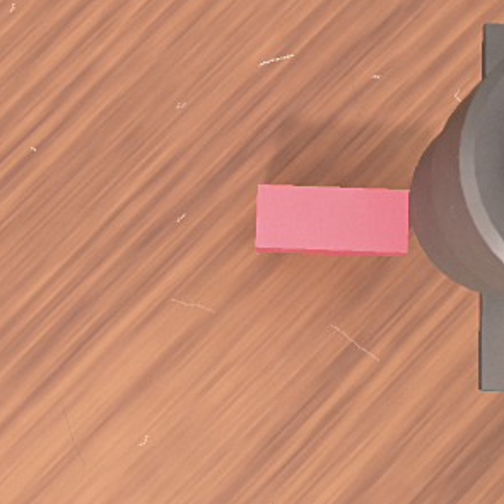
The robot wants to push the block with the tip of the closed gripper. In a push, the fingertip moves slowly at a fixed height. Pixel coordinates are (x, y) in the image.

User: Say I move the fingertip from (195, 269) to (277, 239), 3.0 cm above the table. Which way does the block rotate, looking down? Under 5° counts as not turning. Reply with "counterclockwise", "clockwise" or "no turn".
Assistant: no turn
